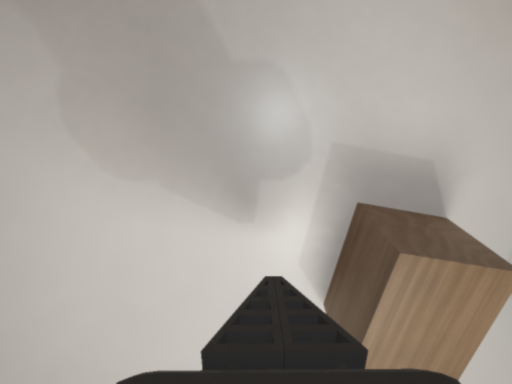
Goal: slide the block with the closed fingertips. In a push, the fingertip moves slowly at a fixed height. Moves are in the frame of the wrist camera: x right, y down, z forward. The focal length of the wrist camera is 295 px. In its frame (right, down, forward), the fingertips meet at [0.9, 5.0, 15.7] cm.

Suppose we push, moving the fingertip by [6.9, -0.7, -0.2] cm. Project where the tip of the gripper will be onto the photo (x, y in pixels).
[405, 274]

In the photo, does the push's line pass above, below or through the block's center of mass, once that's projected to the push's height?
Above it

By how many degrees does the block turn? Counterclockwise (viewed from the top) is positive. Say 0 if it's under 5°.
-23
